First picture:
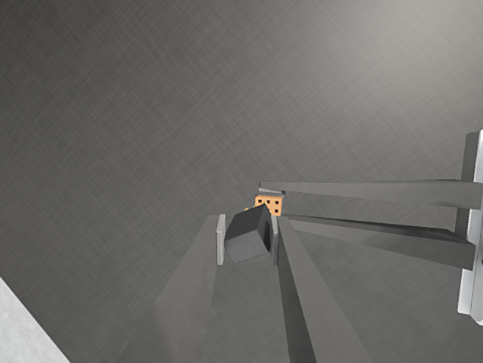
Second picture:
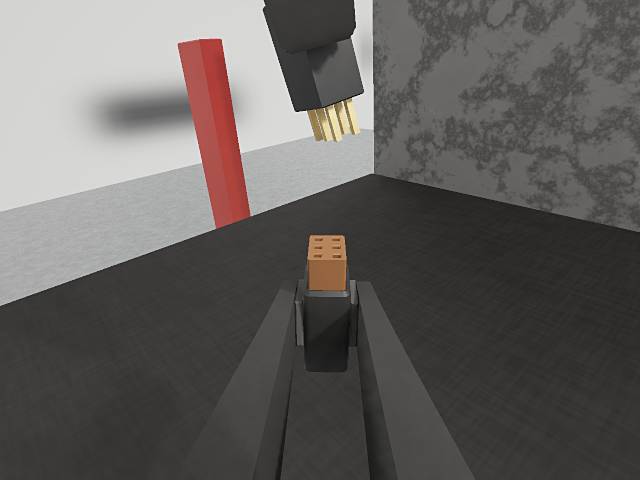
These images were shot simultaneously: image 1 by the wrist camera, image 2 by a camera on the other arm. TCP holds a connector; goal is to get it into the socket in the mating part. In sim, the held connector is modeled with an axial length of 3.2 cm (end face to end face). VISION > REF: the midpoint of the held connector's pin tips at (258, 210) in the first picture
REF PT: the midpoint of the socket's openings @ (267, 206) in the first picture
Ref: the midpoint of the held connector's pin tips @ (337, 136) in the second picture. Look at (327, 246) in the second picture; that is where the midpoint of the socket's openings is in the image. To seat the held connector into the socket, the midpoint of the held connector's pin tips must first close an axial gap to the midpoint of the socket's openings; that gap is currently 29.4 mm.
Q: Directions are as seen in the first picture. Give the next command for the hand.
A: Swing the connector's back end 2 degrees right and 17 degrees toward the top of the picture, pivoting on its tip. Roll it 28 degrees clockwise, as seen from its back end. Move the connector 2.1 mm right and 2.4 mm toward the bottom of the picture. Then guide it straight in.
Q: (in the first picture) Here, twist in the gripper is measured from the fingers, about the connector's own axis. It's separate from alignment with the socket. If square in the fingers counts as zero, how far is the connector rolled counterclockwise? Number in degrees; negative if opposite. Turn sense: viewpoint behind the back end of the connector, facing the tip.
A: 28
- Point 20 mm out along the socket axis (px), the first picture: (264, 212)
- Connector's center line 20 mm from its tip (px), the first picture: (250, 231)
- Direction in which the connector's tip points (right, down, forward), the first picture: [0.22, -0.36, 0.91]
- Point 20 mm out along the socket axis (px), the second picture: (327, 176)
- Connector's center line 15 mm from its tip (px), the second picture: (319, 74)
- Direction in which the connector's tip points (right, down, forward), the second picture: [0.29, 0.88, 0.38]
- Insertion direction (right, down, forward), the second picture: [0.00, 0.90, 0.43]
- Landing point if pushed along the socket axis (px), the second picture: (335, 243)
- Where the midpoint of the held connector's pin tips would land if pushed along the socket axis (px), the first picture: (264, 202)
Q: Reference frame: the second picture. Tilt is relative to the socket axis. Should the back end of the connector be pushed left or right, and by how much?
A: Right, 17°
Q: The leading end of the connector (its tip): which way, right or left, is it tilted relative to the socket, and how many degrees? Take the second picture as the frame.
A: Right, 17°
